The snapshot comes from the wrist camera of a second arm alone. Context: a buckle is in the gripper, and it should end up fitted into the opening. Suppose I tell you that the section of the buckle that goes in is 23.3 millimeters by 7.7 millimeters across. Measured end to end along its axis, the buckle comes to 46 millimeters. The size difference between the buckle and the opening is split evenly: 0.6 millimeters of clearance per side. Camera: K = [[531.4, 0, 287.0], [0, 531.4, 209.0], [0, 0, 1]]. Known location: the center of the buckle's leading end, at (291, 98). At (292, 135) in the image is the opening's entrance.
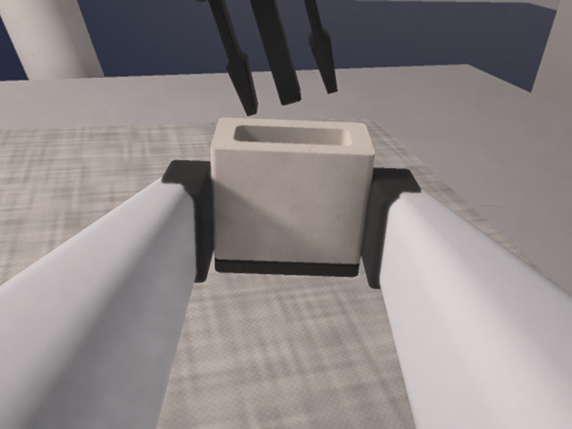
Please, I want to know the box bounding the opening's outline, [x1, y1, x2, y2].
[232, 124, 353, 146]
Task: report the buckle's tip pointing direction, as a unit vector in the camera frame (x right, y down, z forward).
[0.27, 0.83, 0.48]
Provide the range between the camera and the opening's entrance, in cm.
11.3 cm
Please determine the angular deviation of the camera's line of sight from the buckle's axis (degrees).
73°
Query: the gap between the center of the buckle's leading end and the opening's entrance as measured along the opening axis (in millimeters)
3.4 mm
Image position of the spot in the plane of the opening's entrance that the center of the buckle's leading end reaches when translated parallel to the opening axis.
(291, 113)
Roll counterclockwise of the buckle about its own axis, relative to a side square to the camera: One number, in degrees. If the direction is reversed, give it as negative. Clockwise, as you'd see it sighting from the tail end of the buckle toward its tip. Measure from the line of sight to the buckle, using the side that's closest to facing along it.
-4
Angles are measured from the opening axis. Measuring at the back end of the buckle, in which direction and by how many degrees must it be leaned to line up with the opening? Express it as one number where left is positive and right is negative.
-18°
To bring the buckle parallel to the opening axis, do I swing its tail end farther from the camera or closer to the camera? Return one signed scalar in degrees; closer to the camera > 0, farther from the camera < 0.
0
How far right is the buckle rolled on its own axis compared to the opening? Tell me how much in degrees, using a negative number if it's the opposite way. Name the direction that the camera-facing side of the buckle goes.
0
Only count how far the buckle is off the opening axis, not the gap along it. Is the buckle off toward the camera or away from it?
away
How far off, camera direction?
12.9 mm too far from the camera.
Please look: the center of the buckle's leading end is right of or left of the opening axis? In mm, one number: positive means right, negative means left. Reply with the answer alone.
-0.6
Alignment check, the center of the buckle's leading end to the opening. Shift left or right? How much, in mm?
Right, 0.6 mm
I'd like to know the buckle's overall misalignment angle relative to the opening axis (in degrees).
18°
